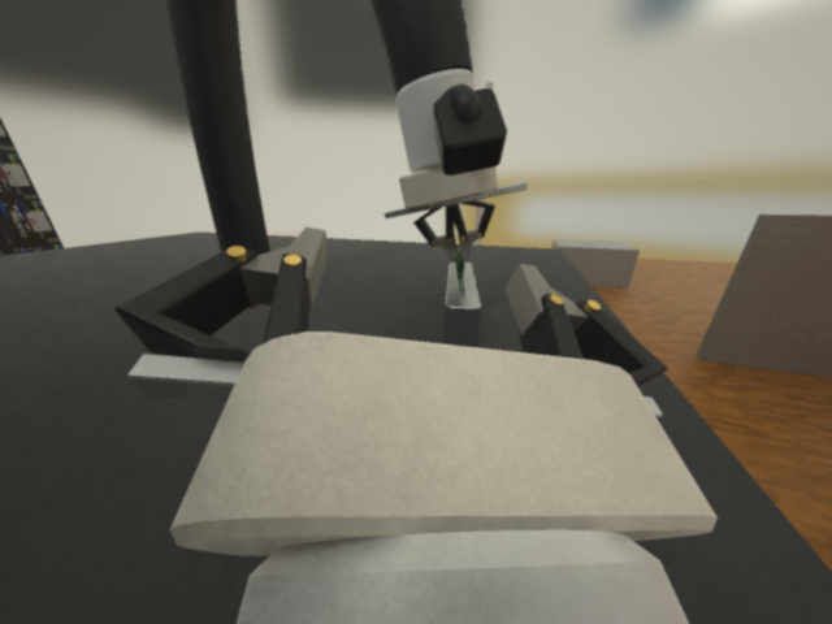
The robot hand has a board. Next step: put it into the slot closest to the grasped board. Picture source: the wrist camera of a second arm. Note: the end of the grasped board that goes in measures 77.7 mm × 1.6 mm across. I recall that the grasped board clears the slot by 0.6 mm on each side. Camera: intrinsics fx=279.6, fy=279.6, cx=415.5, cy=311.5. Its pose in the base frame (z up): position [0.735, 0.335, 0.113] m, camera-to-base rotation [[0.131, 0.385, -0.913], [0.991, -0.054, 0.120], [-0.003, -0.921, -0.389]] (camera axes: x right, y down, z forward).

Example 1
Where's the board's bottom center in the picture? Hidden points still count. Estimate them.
(463, 278)
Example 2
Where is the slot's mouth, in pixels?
(462, 284)
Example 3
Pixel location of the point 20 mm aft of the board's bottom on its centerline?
(460, 259)
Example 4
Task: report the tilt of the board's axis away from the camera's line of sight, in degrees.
71
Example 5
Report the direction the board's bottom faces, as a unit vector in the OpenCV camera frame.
[0.21, 0.89, 0.41]
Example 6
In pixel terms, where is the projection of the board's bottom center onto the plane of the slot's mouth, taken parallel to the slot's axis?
(462, 281)
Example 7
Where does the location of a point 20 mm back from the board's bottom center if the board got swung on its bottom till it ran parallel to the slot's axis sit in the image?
(464, 259)
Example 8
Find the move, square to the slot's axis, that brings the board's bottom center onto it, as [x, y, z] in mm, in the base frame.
[8.4, -2.6, 0.0]
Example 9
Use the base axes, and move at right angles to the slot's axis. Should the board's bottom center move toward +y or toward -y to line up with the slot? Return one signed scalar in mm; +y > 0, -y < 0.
-3
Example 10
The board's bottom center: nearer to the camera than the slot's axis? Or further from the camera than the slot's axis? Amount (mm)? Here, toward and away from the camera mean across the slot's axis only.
Can't tell exactly from this view: somewhere between 5 mm further and 24 mm further. A closer look or another angle would help.
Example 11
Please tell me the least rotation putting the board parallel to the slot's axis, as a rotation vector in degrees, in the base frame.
[-12, 0, 0]
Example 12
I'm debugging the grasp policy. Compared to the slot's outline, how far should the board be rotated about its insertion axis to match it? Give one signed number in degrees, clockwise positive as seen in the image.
-4°
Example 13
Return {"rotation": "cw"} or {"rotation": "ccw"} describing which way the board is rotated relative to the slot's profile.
{"rotation": "cw"}
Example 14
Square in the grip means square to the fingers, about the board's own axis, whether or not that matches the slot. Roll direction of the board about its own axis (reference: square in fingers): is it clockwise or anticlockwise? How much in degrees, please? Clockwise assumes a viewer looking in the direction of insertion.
0°
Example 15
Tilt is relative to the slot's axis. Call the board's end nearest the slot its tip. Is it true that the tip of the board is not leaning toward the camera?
Yes
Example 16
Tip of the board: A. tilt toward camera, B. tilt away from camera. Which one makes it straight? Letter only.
A
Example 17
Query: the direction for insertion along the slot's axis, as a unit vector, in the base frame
[0.00, 0.00, -1.00]
